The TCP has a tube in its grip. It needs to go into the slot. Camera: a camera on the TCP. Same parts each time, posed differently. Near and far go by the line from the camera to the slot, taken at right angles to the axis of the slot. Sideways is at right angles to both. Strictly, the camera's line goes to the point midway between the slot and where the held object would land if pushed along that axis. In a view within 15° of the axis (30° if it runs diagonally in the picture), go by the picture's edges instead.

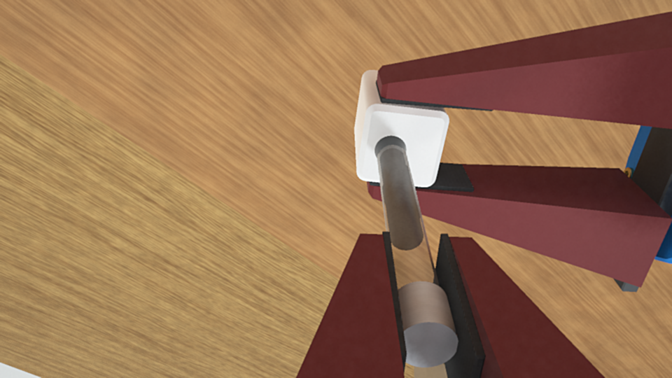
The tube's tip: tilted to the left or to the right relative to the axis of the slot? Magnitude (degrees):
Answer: 0.0 degrees
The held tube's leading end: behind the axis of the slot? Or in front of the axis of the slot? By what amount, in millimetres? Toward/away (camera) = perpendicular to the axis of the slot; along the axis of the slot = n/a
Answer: 0 mm
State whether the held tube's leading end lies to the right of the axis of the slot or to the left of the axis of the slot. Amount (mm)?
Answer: 0 mm

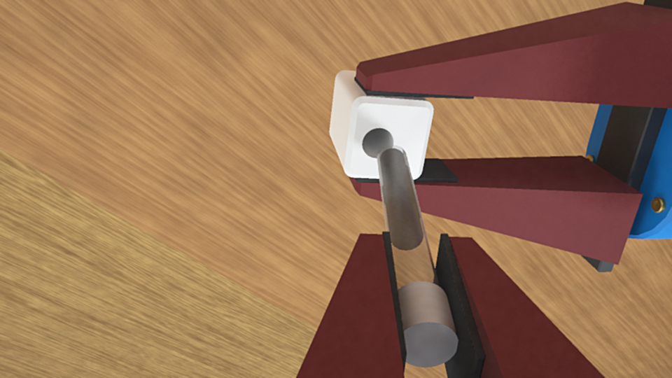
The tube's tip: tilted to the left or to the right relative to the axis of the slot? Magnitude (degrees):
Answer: right, 8.6 degrees
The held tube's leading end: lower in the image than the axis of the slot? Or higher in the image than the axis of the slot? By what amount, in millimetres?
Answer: lower, 3 mm
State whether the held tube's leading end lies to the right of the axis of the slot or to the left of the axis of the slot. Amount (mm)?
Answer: right, 3 mm

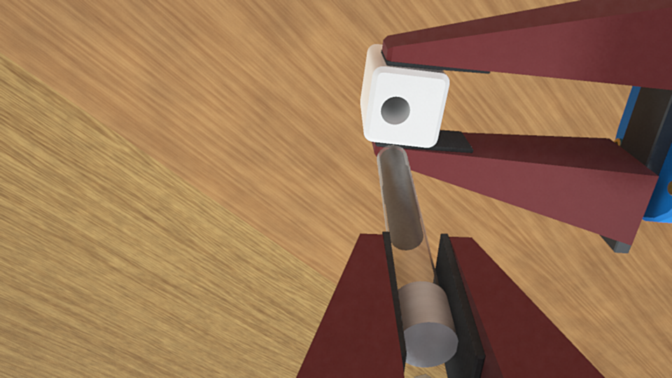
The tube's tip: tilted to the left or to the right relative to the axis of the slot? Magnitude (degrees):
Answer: right, 0.9 degrees
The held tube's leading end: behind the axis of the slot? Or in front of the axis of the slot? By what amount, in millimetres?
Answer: behind, 6 mm
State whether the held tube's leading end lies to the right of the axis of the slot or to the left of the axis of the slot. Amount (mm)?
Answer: left, 4 mm

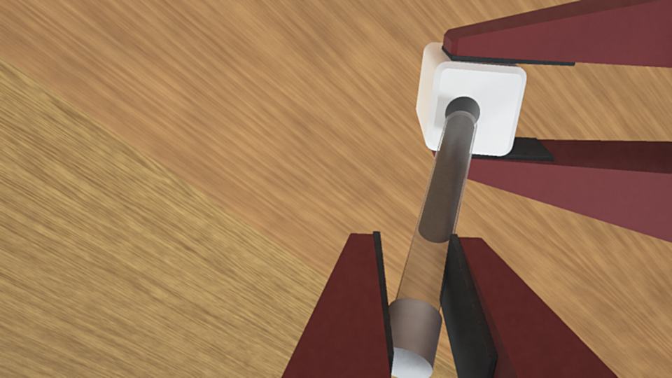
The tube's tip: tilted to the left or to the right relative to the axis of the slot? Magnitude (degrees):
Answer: right, 22.8 degrees
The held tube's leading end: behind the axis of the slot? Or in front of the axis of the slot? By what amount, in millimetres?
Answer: behind, 1 mm
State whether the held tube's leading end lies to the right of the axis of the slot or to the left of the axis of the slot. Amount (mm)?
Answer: left, 1 mm

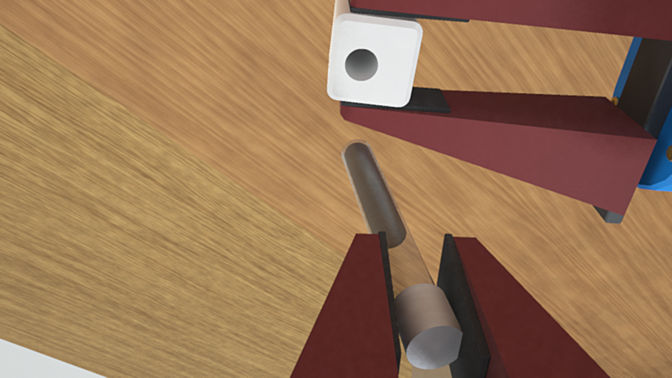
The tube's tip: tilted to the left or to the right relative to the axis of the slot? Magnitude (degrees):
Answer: left, 9.5 degrees
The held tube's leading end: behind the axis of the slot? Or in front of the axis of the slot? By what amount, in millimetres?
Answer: behind, 21 mm
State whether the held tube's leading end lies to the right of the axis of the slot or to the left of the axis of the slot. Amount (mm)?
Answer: left, 3 mm
